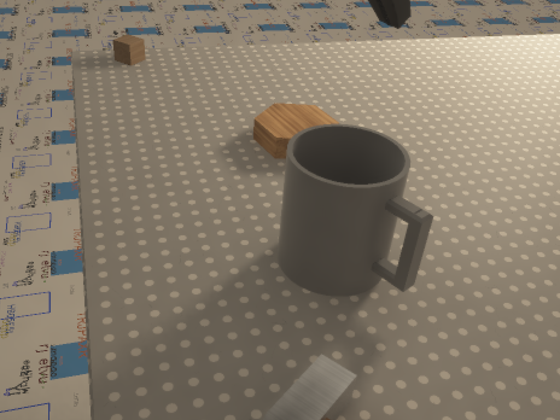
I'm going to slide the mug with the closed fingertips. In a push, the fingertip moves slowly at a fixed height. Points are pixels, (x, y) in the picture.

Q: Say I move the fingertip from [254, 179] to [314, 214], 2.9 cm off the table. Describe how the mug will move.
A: It slides along with almost no turn.
